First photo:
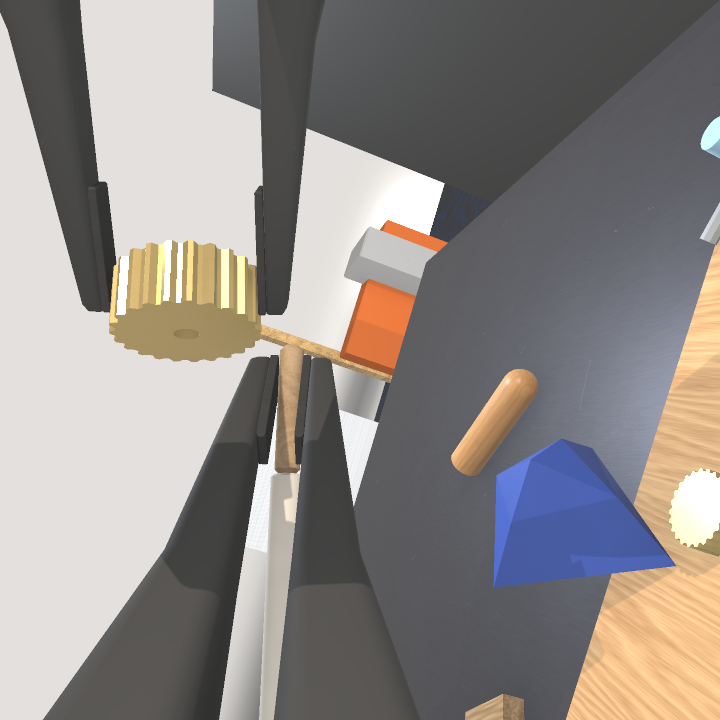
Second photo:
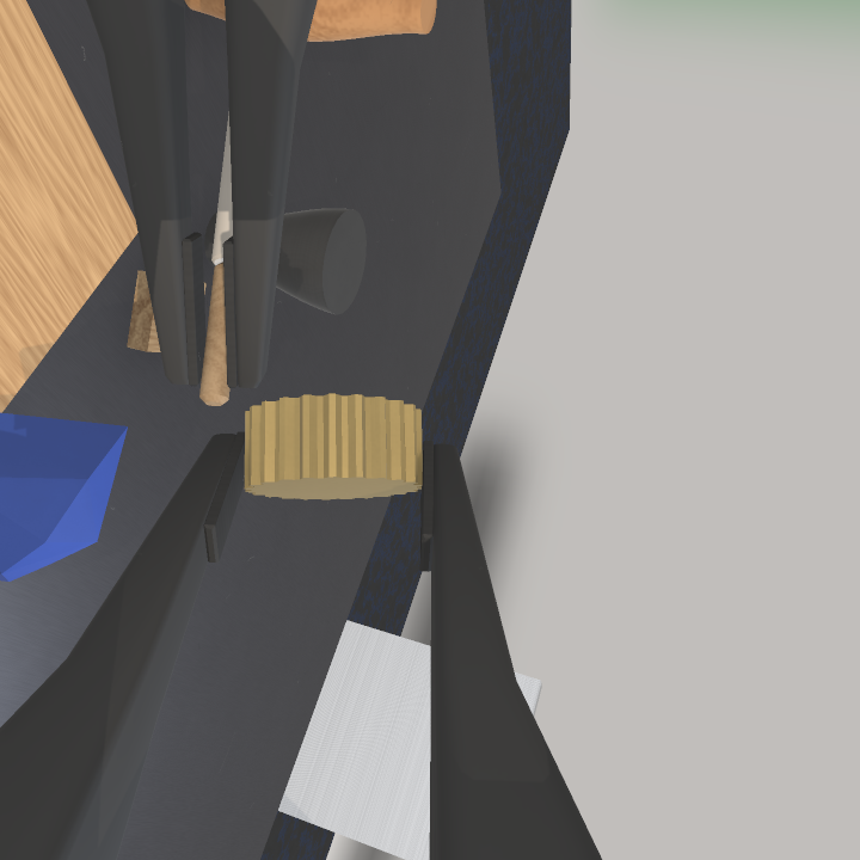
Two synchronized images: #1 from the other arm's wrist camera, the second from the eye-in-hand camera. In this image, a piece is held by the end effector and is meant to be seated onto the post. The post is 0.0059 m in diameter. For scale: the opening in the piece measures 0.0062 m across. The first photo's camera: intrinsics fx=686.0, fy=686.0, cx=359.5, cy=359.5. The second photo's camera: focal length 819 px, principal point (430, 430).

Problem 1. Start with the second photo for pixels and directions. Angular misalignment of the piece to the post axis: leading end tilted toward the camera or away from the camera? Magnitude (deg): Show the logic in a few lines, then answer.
Leading end at (334, 414)
10 mm back along its center line: (334, 463)
If it were straight, that would be at (331, 462)
The difference has a component of 0.5 px away from the camera
At about 1.11 px/mm, that's 0.5 / 1.11 = 0.5 mm
Its back end leans asin(0.5 / 10) = 3° that way, so its leading end points toward the camera
Final answer: Toward, 3 degrees

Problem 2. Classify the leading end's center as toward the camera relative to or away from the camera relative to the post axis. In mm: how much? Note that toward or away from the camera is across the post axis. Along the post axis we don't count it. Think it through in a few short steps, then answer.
The second photo: leading end at (334, 414), post at (213, 403)
The first photo: leading end at (186, 334), post at (292, 346)
Let g be the gap along the axis, d the offset away from the second photo's camera, and s the offset to the right in the second photo
s ≈ 24.6 mm
In the second photo it looks -0.5 mm out along the axis: 0.96 g + 0.27 d - 0.02 s = -0.5
In the first photo it looks 1.9 mm out along the axis: 0.94 g - 0.33 d - 0.08 s = 1.9
Solving: g = 1.8 mm, d = -6.5 mm
Final answer: Toward, 6.5 mm
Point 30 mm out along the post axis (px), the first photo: (296, 238)
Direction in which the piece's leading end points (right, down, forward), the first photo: [0.07, 0.92, -0.38]
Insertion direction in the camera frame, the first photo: [-0.01, 0.95, -0.32]
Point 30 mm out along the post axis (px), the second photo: (197, 548)
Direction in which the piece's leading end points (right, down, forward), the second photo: [-0.03, -0.98, 0.20]
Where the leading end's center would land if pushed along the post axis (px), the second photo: (335, 406)
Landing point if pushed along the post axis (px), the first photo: (186, 341)
